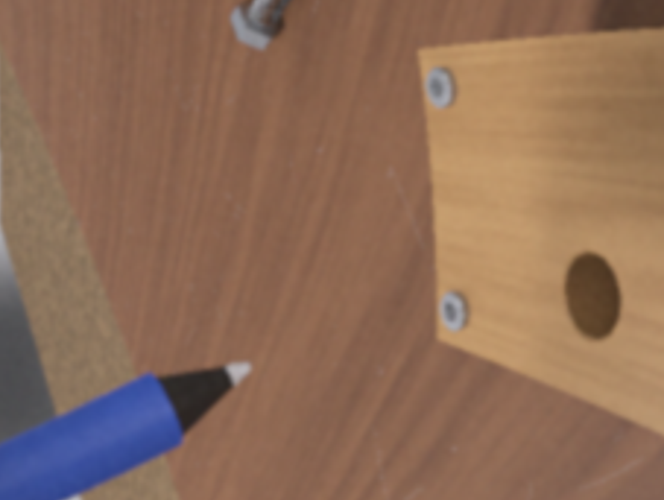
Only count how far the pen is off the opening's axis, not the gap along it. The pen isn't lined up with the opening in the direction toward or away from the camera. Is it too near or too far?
Too far
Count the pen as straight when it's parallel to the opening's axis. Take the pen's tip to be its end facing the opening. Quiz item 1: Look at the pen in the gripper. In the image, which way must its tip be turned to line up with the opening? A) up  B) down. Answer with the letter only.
B
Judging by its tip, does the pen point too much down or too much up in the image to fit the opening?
up
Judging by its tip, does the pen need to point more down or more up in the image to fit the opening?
down
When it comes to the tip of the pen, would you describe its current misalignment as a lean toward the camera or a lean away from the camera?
Toward
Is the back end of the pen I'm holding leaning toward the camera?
No.
